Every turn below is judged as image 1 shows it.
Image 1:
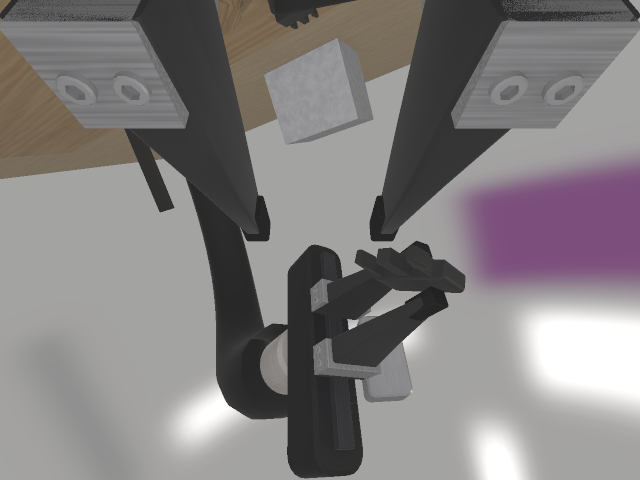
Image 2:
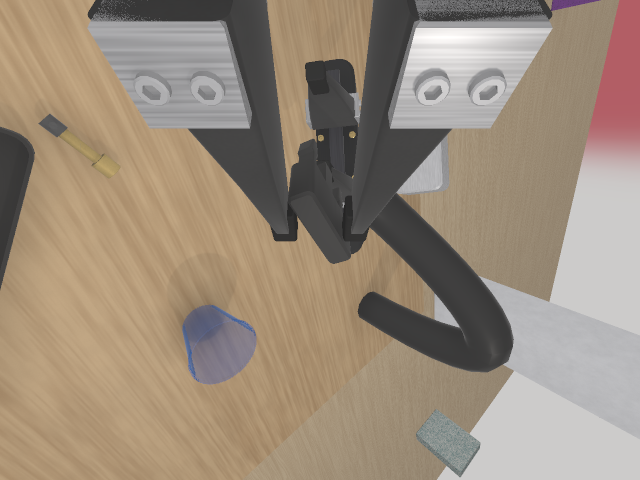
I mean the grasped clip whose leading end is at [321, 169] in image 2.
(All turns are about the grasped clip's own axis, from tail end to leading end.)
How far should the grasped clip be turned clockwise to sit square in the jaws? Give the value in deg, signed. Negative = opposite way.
-24
